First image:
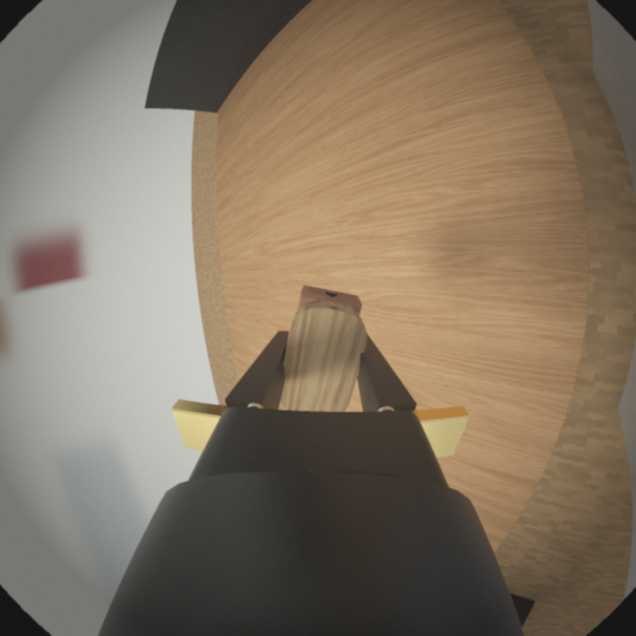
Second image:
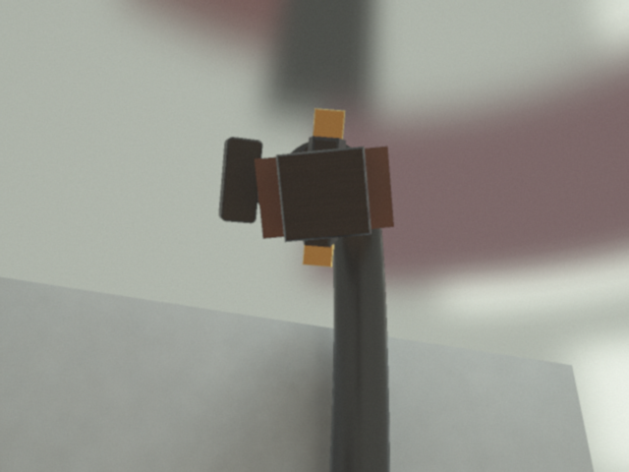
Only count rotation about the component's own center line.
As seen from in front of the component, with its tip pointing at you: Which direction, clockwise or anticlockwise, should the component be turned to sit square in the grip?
clockwise
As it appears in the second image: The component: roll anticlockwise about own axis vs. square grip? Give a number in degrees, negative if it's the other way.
10
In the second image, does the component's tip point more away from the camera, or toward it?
toward
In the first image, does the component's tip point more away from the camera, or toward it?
away
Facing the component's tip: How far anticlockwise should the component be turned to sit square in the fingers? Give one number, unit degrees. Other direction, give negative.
-10
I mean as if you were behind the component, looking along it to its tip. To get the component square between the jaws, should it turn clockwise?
no
